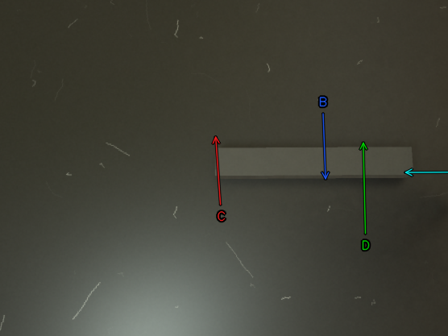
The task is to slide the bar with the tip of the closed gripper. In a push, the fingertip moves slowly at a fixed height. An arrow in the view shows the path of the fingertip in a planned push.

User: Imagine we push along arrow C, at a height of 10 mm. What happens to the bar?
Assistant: It slides, and turns clockwise by about 20° (seen from above).
